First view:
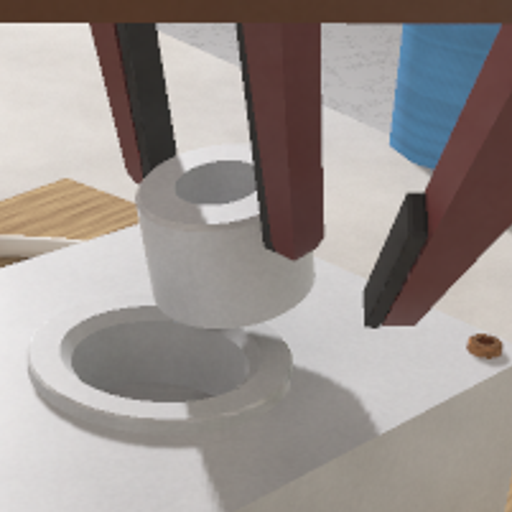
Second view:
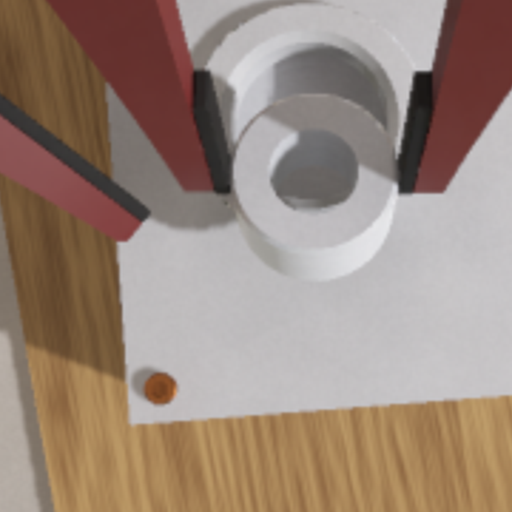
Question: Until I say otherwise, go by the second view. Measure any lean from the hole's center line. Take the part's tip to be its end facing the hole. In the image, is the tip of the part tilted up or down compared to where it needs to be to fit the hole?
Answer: down

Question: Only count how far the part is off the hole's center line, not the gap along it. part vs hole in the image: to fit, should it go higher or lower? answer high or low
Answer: high

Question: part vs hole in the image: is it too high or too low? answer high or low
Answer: low

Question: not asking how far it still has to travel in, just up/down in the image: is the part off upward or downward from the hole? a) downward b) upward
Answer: a

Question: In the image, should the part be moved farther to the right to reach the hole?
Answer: No

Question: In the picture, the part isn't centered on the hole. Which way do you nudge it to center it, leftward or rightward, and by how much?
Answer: Leftward, 1.1 mm
